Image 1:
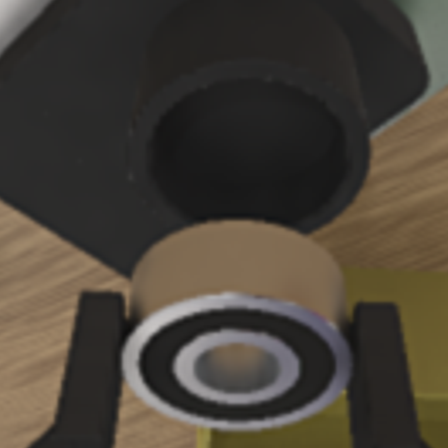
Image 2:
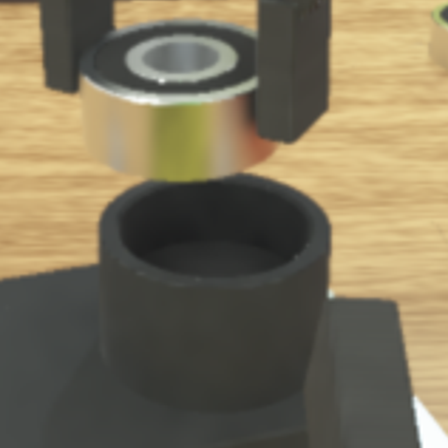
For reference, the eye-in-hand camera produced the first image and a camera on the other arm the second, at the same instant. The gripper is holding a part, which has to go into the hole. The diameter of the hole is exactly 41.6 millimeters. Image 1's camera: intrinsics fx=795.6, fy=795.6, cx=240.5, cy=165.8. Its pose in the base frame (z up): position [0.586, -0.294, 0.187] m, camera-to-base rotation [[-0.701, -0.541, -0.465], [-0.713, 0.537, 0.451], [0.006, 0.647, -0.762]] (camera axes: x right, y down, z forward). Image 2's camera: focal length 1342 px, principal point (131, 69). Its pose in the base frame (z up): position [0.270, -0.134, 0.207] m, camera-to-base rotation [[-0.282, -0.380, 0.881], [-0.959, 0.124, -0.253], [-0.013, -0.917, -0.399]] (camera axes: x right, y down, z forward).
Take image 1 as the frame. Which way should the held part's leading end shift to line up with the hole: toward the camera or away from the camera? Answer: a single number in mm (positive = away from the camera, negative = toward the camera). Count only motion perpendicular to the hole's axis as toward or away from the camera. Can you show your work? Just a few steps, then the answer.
Image 1: leading end at (238, 295), hole at (249, 164)
Image 2: leading end at (182, 131), hole at (214, 223)
Let g be the gap along the axis, d the offset away from image 1's camera, and s the offset to the right in image 1
s ≈ -2.5 mm
In image 1 it looks 25.1 mm out along the axis: 0.65 g + 0.76 d + 0.01 s = 25.1
In image 2 it looks 18.4 mm out along the axis: 0.87 g - 0.46 d - 0.2 s = 18.4
Solving: g = 26.2 mm, d = 10.6 mm
=> -10.6
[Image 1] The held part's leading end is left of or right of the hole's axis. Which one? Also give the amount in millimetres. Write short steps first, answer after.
Leading end at (238, 295), hole at (249, 164)
Gap along the axis ≈ 26.3 mm
Pushed straight in, it lands at (237, 201)
Its miss has a component of 11.9 px left
Scale that way ≈ 4.72 px/mm
Offset = 11.9 / 4.72 = 2.5 mm
=> 2.5 mm left
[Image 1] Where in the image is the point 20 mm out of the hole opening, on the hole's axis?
(250, 232)
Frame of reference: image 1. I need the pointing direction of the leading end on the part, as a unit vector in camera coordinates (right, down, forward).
[0.01, -0.67, 0.75]
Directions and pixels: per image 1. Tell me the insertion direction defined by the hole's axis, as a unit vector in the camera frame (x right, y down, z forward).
[-0.01, -0.65, 0.76]
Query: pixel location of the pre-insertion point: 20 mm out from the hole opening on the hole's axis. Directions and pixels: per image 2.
(215, 141)
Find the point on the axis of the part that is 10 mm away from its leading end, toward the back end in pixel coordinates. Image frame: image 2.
(181, 87)
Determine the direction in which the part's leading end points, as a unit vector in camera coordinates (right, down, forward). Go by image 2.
[0.04, 0.91, 0.41]
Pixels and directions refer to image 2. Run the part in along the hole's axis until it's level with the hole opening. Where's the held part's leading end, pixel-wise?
(182, 244)
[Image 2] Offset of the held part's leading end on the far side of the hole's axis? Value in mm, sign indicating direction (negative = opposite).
-8.6
